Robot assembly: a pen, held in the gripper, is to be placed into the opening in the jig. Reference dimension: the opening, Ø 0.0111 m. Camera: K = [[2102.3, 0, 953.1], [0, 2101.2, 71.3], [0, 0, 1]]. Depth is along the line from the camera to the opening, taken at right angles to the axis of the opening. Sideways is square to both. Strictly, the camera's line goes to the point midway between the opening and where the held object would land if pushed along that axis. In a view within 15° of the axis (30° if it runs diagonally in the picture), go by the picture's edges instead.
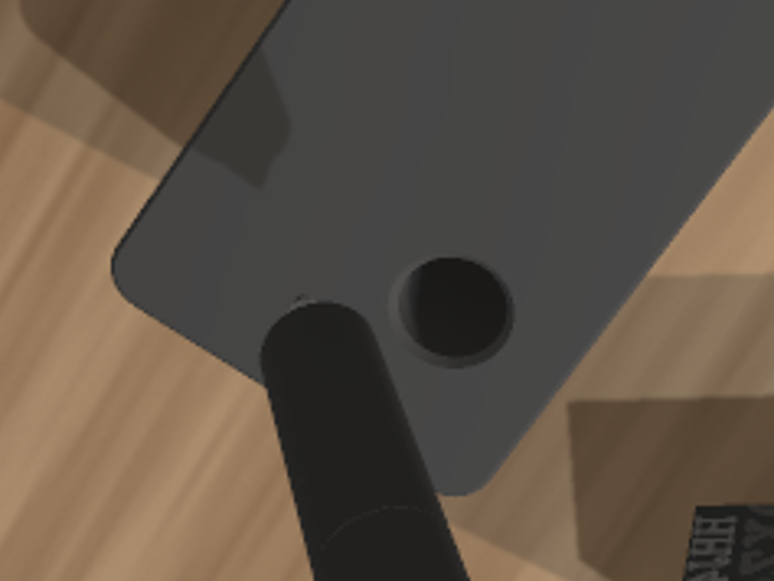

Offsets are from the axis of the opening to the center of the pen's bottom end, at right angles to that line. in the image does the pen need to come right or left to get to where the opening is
right
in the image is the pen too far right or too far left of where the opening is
too far left
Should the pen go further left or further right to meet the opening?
right
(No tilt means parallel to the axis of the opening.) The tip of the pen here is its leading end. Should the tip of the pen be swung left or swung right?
It should be swung right.
